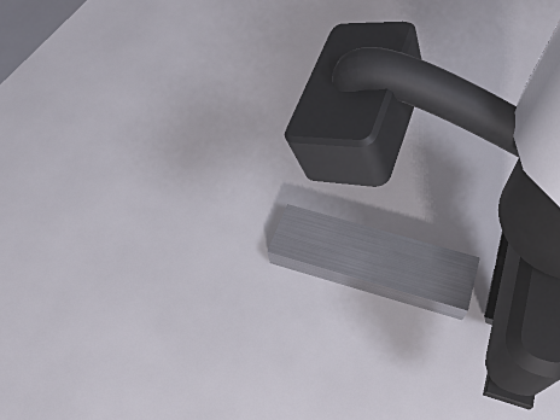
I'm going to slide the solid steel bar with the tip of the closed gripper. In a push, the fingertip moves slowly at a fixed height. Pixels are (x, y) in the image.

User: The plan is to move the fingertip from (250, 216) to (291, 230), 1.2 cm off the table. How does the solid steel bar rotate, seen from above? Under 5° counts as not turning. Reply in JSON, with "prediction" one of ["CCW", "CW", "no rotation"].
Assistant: {"prediction": "no rotation"}
